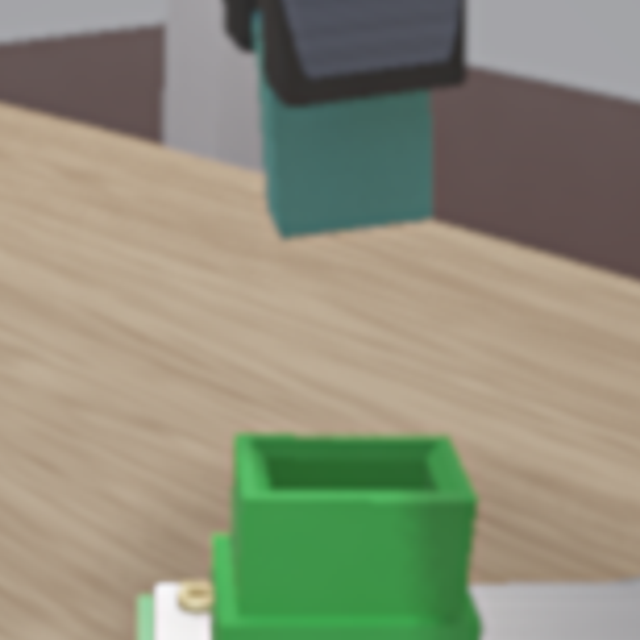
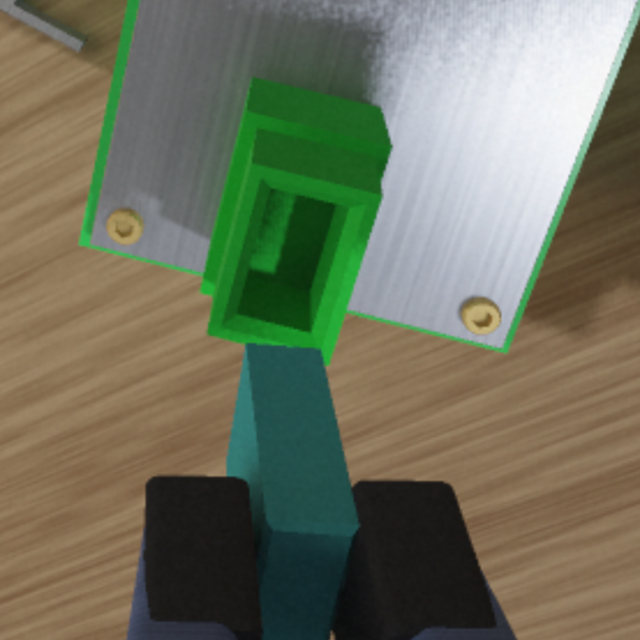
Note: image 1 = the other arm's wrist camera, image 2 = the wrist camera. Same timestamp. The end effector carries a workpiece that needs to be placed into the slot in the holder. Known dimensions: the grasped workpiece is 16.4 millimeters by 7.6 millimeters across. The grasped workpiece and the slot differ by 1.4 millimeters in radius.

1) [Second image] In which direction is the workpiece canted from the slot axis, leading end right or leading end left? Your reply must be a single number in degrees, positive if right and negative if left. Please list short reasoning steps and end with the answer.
Leading end at (271, 403)
20 mm back along its center line: (293, 565)
If it were straight, that would be at (264, 538)
The difference has a component of 29.6 px right
At about 11.81 px/mm, that's 29.6 / 11.81 = 2.5 mm
Its tail end leans asin(2.5 / 20) = 7° that way, so its leading end points left
Final answer: -7

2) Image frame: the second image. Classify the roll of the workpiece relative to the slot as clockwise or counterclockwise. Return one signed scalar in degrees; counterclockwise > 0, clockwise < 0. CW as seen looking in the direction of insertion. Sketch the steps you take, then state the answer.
Across its leading end, its midline runs from (240, 401) to (301, 406)
Matched to the slot, that would run from (241, 399) to (300, 408)
So it's rolled about 6° counterclockwise
Final answer: 6

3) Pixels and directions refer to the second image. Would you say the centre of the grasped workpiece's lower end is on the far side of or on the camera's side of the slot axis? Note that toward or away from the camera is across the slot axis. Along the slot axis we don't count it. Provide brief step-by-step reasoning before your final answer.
The second image: leading end at (271, 403), slot at (291, 267)
The first image: leading end at (347, 219), slot at (352, 465)
Let g be the gap along the axis, d the offset away from the second image's camera, and s the offset to the right in the second image
s ≈ -1.8 mm
In the second image it looks 14.2 mm out along the axis: 0.44 g + 0.9 d + 0.01 s = 14.2
In the first image it looks 26.0 mm out along the axis: 0.9 g - 0.16 d - 0.4 s = 26.0
Solving: g = 28.4 mm, d = 1.9 mm
Final answer: far side

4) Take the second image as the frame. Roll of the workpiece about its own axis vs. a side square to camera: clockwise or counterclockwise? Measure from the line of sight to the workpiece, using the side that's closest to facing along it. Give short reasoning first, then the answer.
Across its leading end, its midline runs from (240, 401) to (301, 406)
Square to the camera, that would run from (240, 407) to (301, 400)
So it's rolled about 14° clockwise
Final answer: clockwise

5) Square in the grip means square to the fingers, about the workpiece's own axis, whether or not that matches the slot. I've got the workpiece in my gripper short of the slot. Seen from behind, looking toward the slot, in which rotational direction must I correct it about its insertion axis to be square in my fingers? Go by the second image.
Counter-clockwise

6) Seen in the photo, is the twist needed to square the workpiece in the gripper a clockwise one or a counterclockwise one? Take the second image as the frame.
It's a counterclockwise twist.

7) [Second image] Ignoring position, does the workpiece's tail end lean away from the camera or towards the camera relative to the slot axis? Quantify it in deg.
away, 8 degrees

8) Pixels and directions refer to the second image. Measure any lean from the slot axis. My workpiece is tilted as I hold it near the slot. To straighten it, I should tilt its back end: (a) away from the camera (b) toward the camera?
b

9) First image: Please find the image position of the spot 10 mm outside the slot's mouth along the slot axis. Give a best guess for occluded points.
(358, 383)

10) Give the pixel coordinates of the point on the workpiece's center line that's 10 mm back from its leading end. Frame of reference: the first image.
(344, 132)

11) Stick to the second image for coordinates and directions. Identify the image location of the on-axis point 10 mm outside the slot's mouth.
(290, 304)

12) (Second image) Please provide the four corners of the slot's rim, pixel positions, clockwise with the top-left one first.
(270, 192), (350, 212), (311, 339), (235, 320)

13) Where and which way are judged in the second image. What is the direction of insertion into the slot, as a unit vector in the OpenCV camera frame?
[0.14, -0.32, 0.94]

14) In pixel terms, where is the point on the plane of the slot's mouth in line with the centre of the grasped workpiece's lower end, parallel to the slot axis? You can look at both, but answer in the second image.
(277, 280)

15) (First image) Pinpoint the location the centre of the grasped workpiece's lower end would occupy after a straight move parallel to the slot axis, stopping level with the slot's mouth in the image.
(330, 459)
